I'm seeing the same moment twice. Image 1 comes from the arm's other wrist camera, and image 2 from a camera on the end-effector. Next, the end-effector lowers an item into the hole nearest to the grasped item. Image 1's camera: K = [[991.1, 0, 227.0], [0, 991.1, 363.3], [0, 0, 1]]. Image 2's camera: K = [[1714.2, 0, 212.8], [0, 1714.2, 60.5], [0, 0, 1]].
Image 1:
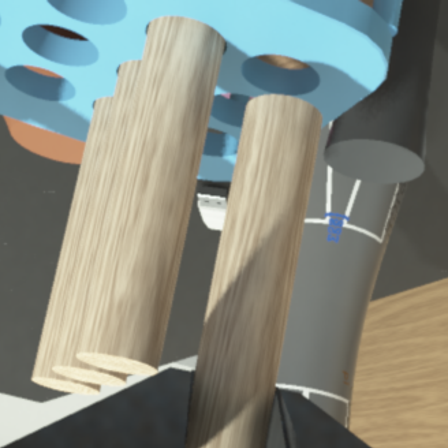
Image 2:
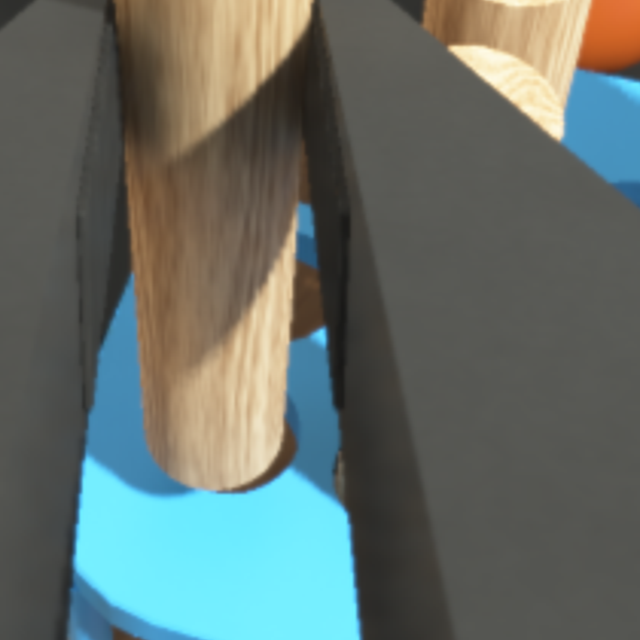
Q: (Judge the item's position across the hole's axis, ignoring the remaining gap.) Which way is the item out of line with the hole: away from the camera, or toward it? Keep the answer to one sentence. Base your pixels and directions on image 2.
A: It is out of line toward the camera.
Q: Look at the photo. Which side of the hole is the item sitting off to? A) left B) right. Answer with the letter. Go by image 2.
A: A
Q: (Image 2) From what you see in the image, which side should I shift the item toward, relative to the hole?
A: The right
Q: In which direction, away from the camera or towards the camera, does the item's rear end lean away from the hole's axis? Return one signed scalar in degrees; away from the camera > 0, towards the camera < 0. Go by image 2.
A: -1.0
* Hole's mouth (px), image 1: [280, 75]
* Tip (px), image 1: [284, 114]
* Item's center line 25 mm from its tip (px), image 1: [260, 242]
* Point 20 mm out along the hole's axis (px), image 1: [261, 173]
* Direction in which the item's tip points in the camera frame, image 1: [0.18, -0.96, 0.22]
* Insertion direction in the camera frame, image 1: [0.18, -0.96, 0.20]
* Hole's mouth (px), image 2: [229, 429]
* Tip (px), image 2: [213, 425]
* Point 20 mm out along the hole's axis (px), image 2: [231, 330]
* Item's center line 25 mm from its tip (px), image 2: [213, 295]
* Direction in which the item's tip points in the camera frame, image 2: [0.00, 0.63, 0.77]
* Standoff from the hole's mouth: 10 mm
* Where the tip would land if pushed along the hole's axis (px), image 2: [213, 471]
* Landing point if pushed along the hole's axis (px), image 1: [293, 64]
